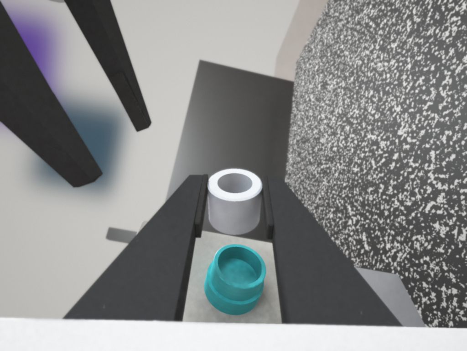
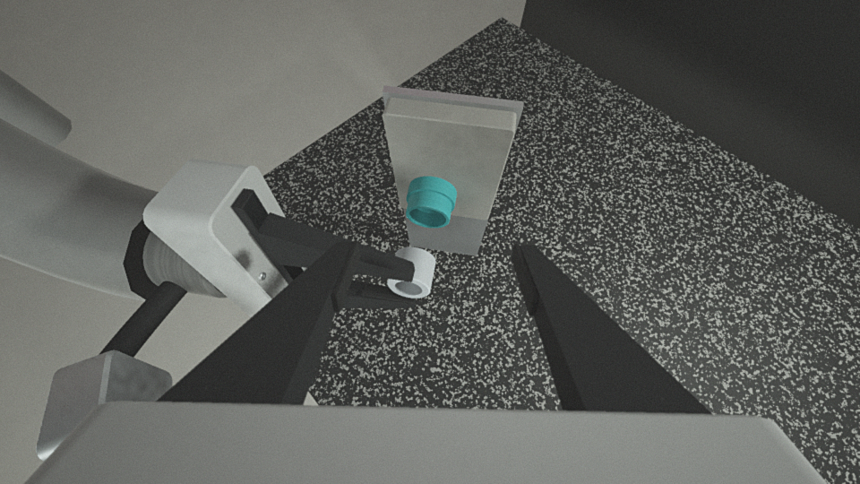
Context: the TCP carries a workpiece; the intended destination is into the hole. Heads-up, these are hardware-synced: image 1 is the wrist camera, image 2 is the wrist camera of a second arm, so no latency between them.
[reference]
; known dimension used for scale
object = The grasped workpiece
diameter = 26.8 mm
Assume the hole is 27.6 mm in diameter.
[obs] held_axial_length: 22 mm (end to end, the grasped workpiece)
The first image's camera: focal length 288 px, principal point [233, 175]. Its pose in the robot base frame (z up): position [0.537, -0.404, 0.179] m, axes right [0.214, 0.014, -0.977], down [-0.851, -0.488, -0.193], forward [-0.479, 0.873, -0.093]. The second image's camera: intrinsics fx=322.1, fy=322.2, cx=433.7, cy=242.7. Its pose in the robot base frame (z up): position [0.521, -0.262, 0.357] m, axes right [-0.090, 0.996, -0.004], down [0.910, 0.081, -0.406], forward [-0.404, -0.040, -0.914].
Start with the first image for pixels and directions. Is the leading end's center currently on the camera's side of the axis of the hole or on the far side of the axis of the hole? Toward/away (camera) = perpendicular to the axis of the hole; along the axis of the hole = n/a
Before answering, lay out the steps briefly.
The first image: leading end at [234, 216], hole at [240, 264]
The second image: leading end at [415, 259], hole at [427, 217]
Let g be the gap along the axis, d the offset away from the first image's camera, and s the offset to the right in the first image
s ≈ -11.3 mm
In the first image it looks 21.6 mm out along the axis: 0.66 g + 0.75 d + 0.04 s = 21.6
In the second image it looks -2.5 mm across the axis (right is positive): 1.0 d - 0.09 s = -2.5
Solving: g = 37.4 mm, d = -3.5 mm
=> camera's side
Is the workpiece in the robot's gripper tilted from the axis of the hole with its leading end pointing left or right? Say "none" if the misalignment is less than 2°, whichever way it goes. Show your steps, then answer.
Leading end at [234, 216]
20 mm back along its center line: [234, 185]
If it were straight, that would be at [242, 186]
The difference has a component of 7.9 px left
At about 2.04 px/mm, that's 7.9 / 2.04 = 3.9 mm
Its tail end leans asin(3.9 / 20) = 11° that way, so its leading end points right
=> right
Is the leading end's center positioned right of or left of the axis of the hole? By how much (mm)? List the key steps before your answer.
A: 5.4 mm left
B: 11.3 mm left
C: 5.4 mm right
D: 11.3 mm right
Leading end at [234, 216], hole at [240, 264]
Gap along the axis ≈ 37.4 mm
Pushed straight in, it lands at [220, 262]
Its miss has a component of 18.8 px left
Scale that way ≈ 1.67 px/mm
Offset = 18.8 / 1.67 = 11.3 mm
=> B
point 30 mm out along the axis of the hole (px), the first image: [252, 228]
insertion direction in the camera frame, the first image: [-0.21, 0.81, 0.54]
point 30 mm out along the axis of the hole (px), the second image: [420, 255]
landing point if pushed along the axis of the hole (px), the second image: [425, 209]
